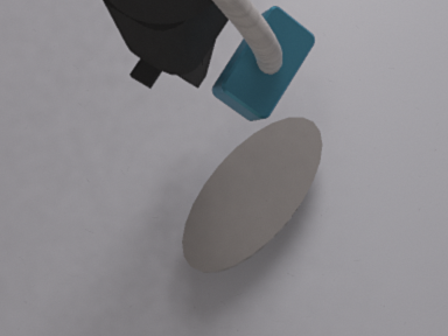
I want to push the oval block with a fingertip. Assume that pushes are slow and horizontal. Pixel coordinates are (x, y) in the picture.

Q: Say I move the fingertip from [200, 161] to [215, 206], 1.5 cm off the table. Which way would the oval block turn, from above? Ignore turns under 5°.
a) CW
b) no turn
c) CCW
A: c
